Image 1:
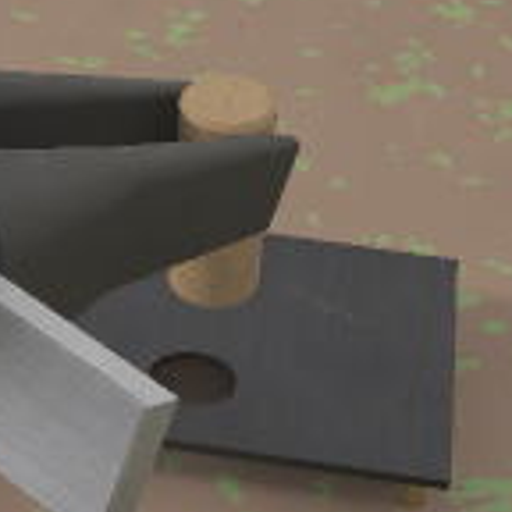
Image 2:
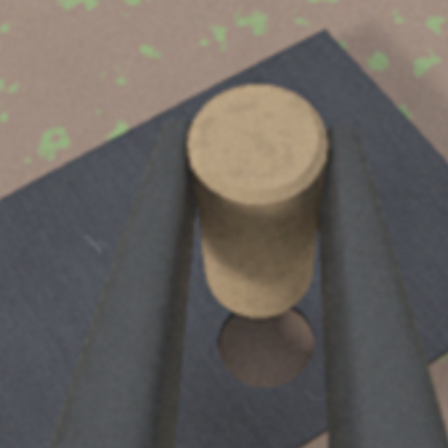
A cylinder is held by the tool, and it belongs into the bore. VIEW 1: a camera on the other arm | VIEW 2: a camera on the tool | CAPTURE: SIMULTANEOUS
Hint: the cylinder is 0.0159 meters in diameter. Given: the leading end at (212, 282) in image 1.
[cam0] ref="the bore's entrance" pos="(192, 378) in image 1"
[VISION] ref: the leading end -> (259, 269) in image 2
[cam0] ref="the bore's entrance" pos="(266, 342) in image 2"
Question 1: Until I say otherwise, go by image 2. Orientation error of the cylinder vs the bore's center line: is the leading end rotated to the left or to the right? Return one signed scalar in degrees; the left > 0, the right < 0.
2
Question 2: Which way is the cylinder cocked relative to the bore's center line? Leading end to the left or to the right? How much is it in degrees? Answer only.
Left, 2°
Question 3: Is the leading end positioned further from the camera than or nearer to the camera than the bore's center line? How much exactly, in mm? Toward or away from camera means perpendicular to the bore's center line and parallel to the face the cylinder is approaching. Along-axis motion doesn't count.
Further, 3.3 mm
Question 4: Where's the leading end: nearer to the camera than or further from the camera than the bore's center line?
Further
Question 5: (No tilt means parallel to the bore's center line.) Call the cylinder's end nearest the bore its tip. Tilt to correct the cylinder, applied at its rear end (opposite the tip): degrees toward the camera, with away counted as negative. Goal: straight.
-5°
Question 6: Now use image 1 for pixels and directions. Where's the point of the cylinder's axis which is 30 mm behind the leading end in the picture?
(225, 142)
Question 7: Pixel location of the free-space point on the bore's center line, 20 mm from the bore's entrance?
(202, 288)
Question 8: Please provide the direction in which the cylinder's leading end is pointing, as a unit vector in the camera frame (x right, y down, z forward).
[-0.04, 0.71, 0.70]
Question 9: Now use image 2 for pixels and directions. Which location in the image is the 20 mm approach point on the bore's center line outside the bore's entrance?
(260, 288)
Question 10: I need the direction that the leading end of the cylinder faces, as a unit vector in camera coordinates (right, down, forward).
[-0.01, 0.47, 0.89]
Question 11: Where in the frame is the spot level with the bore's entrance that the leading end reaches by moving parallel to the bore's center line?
(264, 323)
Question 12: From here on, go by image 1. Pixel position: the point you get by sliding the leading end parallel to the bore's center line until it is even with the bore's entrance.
(203, 370)
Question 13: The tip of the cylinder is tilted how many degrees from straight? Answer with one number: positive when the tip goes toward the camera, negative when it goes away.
-5°
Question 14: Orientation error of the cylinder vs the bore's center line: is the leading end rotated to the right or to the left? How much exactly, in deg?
Right, 1°
